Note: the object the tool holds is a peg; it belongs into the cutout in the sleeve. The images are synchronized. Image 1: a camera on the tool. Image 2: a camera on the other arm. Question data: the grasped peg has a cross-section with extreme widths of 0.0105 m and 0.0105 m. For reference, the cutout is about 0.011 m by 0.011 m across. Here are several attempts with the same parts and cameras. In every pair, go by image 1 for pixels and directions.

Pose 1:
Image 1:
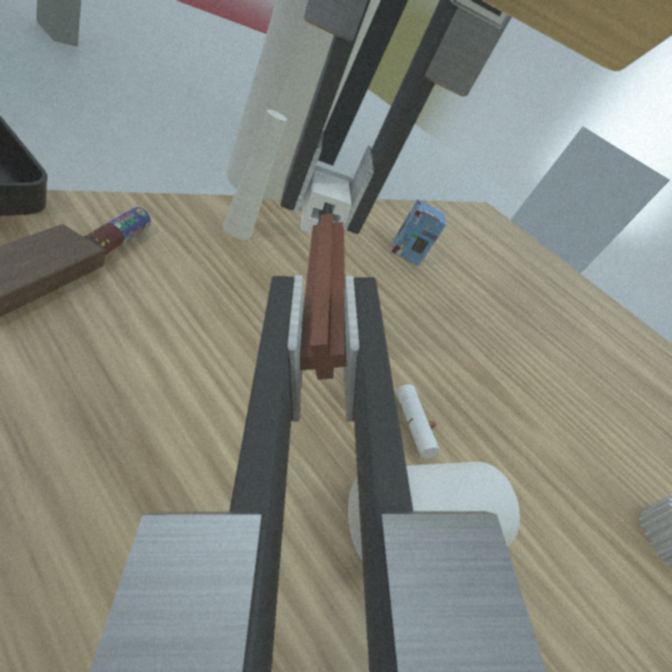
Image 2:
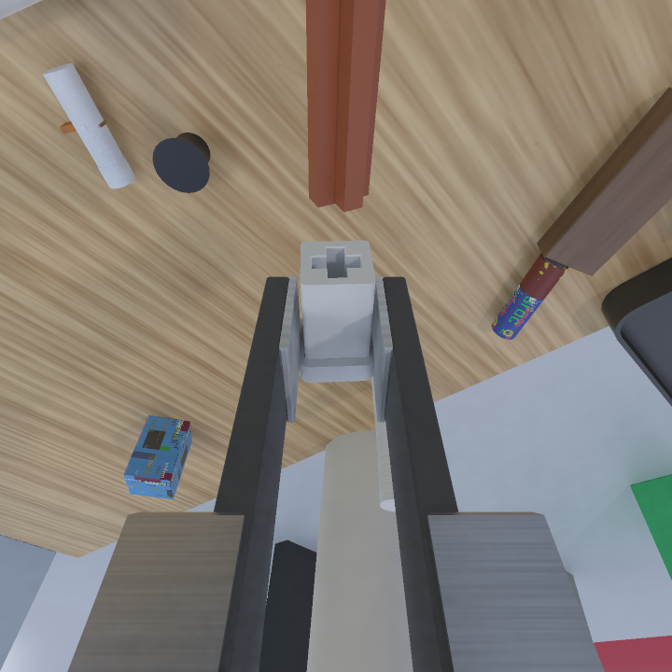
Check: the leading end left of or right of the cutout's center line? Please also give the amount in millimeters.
right, 1.1 mm
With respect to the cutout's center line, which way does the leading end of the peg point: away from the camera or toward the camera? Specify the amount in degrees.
away, 1°
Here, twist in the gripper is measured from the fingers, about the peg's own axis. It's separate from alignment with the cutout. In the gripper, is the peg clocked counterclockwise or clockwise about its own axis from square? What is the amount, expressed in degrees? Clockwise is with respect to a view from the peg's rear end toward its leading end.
counterclockwise, 8°
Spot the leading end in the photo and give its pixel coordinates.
(328, 228)

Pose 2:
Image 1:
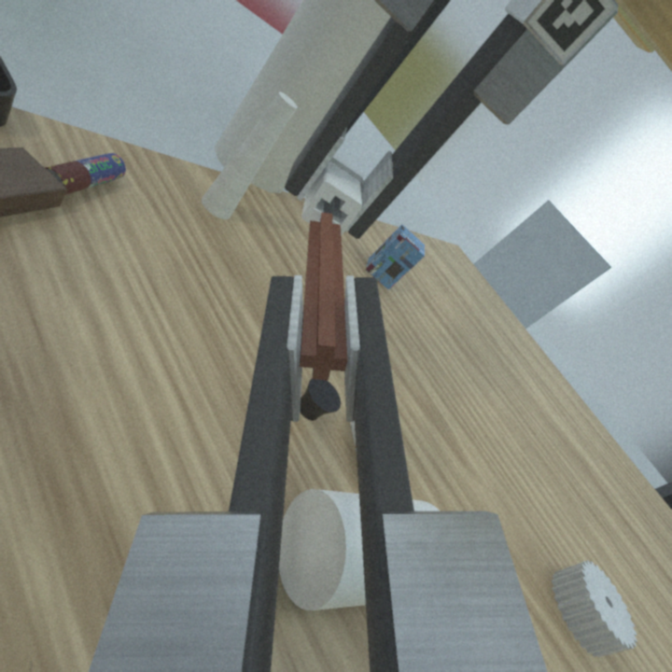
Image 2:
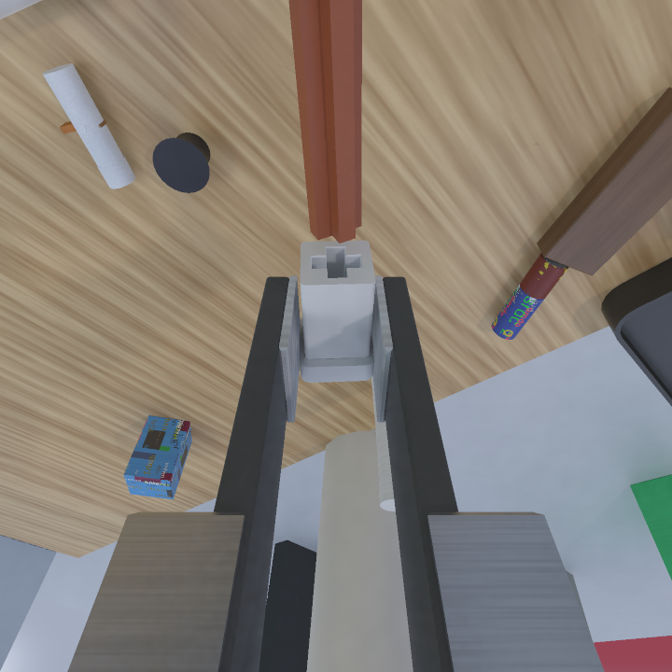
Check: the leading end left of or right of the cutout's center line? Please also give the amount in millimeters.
left, 1.9 mm
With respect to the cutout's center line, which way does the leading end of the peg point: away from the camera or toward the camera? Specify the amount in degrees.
toward, 1°
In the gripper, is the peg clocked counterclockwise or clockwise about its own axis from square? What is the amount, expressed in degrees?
clockwise, 7°
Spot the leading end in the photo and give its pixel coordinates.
(324, 227)
